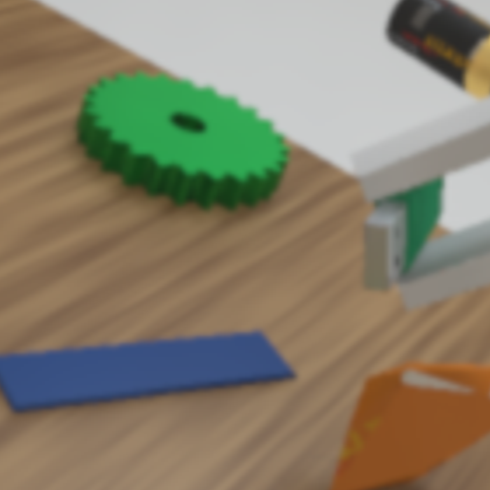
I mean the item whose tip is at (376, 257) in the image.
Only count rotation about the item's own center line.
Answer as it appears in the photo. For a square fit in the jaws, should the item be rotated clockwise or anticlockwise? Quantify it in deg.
20° anticlockwise
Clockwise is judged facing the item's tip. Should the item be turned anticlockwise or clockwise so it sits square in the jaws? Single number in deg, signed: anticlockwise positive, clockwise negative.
20
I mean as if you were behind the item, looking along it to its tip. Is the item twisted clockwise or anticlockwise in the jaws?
anticlockwise
